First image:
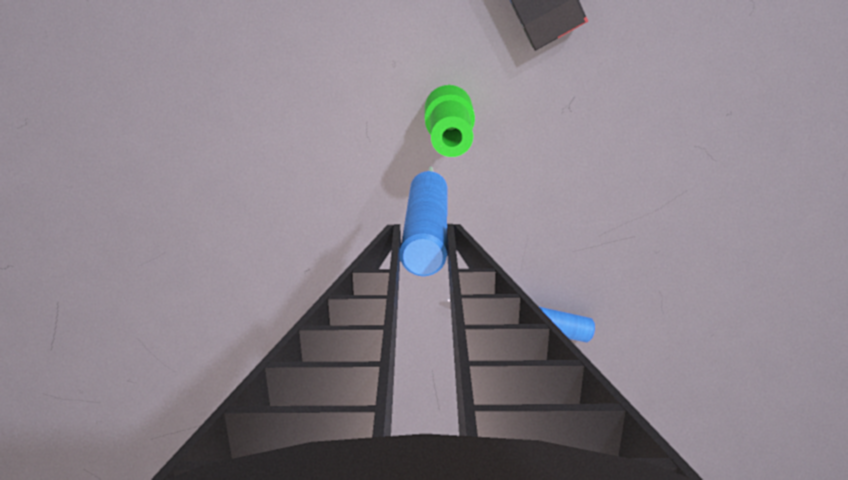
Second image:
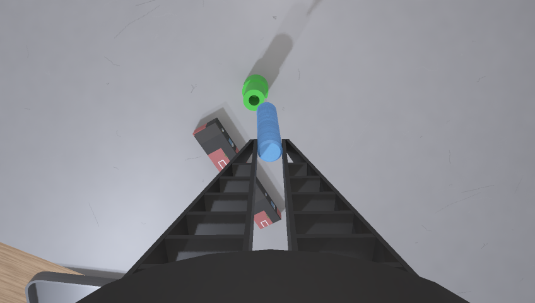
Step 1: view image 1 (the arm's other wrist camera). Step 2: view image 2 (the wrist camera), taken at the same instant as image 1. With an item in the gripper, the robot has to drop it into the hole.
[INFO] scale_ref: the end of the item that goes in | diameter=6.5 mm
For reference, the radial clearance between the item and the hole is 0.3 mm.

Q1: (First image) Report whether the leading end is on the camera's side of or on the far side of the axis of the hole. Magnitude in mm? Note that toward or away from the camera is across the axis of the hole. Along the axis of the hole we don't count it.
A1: far side, 4.8 mm
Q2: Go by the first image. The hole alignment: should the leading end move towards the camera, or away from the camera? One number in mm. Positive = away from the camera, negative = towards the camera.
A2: -4.8
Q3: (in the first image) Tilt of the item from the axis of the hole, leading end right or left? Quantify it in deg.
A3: right, 2 deg
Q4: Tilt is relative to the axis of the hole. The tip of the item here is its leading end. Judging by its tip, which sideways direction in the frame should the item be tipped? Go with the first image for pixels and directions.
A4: Left
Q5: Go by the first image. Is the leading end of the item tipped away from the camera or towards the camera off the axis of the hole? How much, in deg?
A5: away, 4 deg
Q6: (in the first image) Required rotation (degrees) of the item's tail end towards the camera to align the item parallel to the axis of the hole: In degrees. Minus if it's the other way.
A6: -4
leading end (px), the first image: [430, 168]
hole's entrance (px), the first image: [452, 137]
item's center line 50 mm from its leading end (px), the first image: [425, 228]
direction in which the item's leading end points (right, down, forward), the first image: [0.04, -0.41, 0.91]
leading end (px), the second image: [265, 99]
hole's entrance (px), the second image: [254, 100]
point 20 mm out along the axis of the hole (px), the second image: [252, 110]
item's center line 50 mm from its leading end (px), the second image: [268, 135]
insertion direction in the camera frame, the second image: [0.00, -0.42, 0.91]
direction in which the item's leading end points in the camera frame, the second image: [-0.04, -0.47, 0.88]
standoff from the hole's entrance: 15.2 mm
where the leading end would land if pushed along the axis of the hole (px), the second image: [265, 92]
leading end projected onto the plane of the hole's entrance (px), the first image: [429, 152]
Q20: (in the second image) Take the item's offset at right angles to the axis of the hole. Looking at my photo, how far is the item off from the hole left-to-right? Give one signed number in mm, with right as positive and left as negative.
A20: +7.0 mm
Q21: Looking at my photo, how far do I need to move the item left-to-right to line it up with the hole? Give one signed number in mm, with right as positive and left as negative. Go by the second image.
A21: -7.0 mm
